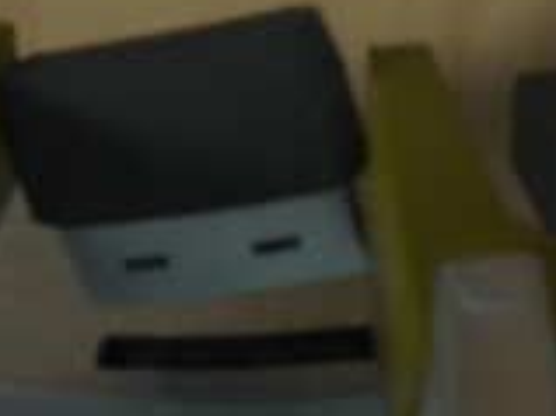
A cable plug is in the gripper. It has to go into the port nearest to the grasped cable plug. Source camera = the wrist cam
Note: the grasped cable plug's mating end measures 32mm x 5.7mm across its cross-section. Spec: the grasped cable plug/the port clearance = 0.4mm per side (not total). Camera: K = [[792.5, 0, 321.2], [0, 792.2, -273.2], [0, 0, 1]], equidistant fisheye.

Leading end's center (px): (228, 282)
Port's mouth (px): (238, 351)
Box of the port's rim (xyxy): [96, 323, 385, 371]
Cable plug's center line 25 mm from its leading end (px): (161, 85)
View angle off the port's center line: 44.9°
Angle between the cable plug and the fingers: 99.8°
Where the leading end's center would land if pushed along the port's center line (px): (239, 338)
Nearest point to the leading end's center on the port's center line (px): (226, 295)

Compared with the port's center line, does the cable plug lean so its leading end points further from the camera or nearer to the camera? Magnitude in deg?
Nearer, 7.2°

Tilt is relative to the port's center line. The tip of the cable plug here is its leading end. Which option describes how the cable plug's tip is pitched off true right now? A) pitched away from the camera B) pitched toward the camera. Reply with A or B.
B

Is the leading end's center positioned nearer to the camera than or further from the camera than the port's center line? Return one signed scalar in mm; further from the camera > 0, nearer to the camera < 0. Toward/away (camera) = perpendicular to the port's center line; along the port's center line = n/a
2

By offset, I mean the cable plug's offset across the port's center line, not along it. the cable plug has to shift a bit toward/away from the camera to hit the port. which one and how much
toward, 2 mm
